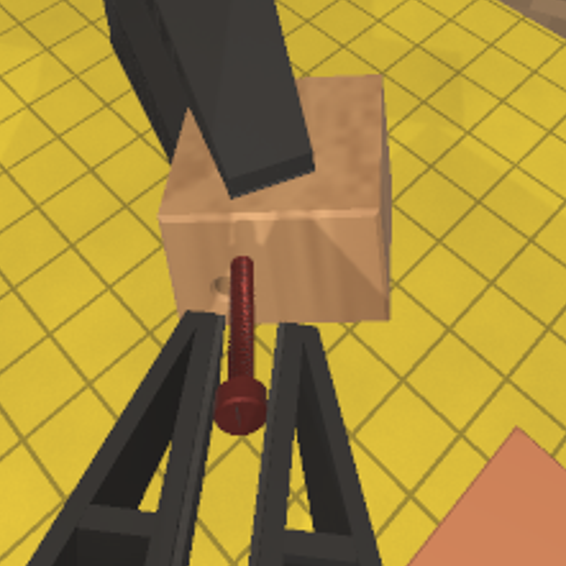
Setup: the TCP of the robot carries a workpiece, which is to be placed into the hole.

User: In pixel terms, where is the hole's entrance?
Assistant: (228, 289)

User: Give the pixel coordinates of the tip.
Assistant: (242, 263)

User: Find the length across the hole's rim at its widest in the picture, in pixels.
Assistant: 28 px

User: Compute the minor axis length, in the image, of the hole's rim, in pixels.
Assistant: 20 px

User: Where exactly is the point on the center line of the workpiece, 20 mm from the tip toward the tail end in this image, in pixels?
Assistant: (241, 414)

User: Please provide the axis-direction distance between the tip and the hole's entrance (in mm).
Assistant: 8.4 mm

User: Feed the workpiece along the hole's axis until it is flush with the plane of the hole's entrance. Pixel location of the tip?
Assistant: (251, 212)

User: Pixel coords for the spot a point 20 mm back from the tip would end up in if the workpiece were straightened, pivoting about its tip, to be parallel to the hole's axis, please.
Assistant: (215, 418)

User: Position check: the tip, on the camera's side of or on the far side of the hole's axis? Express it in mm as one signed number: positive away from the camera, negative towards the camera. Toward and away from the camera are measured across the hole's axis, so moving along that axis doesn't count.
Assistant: -14.6

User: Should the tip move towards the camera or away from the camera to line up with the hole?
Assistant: away

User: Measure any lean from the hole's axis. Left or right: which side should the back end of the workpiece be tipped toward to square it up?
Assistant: Left

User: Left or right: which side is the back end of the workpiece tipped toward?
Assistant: Right

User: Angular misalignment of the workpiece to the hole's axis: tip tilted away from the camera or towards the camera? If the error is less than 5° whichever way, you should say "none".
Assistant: none

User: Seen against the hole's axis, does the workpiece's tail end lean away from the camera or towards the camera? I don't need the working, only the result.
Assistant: towards
